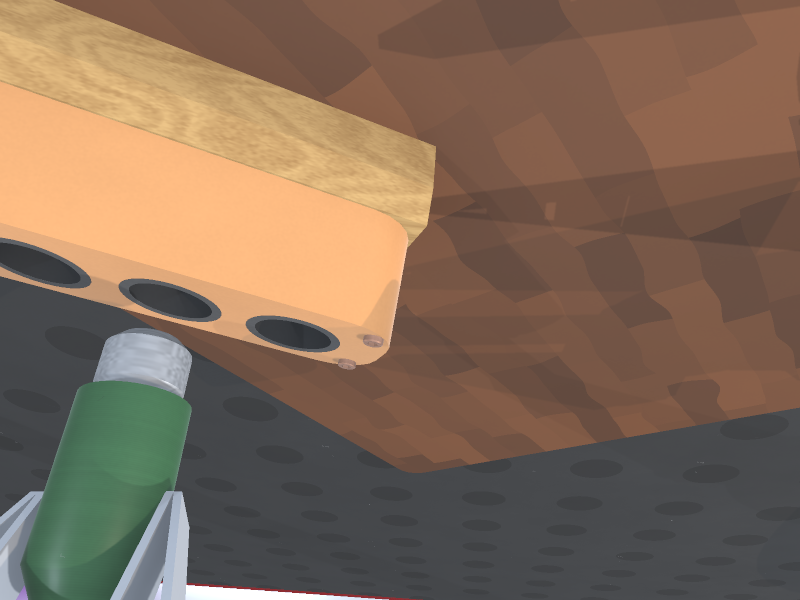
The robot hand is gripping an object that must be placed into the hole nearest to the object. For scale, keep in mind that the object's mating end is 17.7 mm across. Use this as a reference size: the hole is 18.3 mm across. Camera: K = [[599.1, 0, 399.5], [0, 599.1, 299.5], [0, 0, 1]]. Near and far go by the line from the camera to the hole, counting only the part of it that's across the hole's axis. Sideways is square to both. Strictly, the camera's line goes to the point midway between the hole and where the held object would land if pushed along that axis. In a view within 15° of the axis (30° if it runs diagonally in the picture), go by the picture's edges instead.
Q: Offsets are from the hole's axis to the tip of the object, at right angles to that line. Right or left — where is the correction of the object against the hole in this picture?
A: Right

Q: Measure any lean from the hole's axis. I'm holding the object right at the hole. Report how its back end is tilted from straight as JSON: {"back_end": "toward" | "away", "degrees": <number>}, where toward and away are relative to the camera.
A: {"back_end": "toward", "degrees": 9.8}

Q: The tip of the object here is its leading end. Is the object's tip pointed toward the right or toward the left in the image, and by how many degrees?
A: Toward the left, 3.6°
